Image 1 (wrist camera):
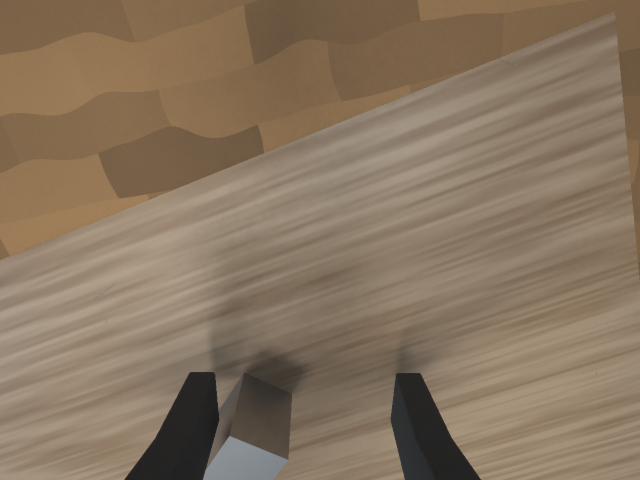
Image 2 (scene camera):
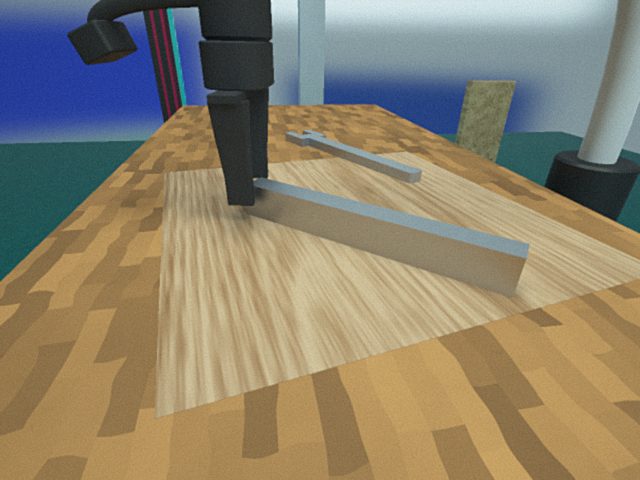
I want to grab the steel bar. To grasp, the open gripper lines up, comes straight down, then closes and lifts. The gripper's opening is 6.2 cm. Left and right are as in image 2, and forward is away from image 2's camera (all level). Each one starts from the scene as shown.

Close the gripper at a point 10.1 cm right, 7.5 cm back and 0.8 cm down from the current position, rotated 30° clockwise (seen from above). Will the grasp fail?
No

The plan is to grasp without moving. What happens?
A finger catches its edge, and pushes it aside.

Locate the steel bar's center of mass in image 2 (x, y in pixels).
(363, 226)

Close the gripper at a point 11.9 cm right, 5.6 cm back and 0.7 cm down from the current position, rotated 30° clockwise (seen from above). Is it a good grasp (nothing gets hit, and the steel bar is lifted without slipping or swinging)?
No

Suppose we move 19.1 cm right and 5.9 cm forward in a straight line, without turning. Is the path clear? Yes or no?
No

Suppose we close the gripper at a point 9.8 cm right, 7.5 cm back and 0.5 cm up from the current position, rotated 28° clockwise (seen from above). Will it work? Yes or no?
No

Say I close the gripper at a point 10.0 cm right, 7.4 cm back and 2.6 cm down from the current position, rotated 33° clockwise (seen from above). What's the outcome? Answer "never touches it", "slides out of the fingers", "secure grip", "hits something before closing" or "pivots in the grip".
hits something before closing

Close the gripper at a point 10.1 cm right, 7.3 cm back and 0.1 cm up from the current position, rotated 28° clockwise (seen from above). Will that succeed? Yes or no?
No

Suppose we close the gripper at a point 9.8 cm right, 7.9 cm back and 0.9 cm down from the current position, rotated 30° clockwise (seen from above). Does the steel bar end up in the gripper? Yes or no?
Yes

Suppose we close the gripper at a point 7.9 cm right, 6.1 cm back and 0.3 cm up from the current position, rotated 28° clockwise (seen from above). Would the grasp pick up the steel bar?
No

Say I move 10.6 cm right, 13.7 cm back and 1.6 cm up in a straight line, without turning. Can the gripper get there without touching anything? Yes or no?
No

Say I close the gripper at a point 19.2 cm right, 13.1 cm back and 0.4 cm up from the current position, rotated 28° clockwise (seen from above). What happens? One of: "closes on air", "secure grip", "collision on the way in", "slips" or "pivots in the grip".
pivots in the grip
